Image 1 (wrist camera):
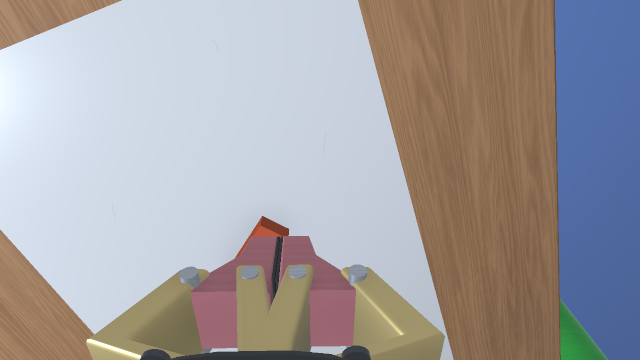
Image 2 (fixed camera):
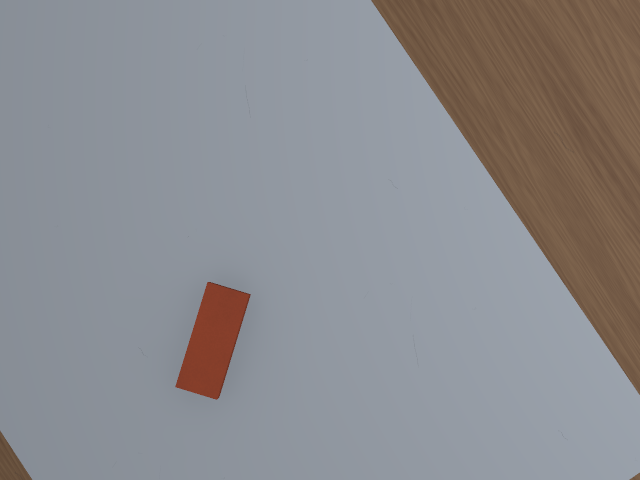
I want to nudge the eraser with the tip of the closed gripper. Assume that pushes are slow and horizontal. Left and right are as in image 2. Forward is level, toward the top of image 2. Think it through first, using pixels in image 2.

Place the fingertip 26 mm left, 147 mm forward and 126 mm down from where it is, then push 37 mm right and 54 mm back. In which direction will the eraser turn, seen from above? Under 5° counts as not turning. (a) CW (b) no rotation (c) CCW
Center of mass: (213, 340)
Path: (152, 250) to (225, 358)
The line of the push goes through the center of mass.
The fingertip meets that side 38° from head-on, so it slides along it, and the force ends up left of the center of mass.
That turns it clockwise.
Answer: a
